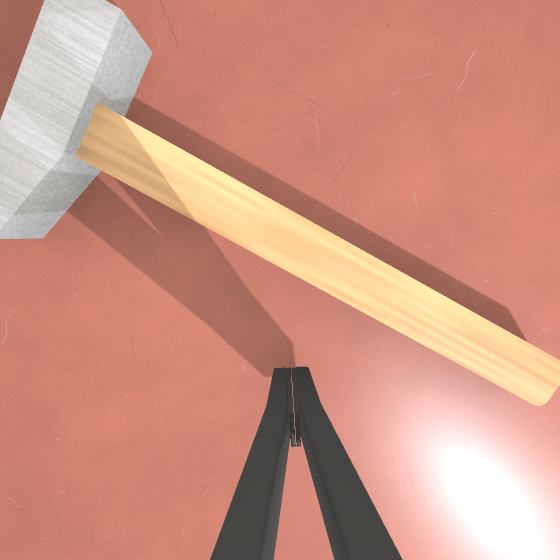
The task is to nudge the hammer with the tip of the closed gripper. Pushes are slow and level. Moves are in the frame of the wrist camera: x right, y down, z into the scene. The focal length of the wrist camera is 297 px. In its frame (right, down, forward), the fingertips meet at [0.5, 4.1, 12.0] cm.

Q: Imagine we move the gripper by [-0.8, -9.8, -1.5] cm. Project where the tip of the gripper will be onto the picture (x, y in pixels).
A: [271, 118]

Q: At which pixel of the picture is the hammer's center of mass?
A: [108, 133]

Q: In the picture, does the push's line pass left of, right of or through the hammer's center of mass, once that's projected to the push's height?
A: Right of it

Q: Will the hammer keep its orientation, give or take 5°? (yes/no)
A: no
